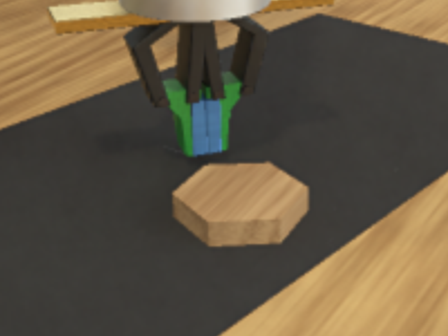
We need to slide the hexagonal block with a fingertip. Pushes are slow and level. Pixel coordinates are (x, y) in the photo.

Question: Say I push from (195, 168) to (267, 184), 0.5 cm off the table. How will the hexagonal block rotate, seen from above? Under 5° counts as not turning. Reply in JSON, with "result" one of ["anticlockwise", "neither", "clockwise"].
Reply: {"result": "clockwise"}
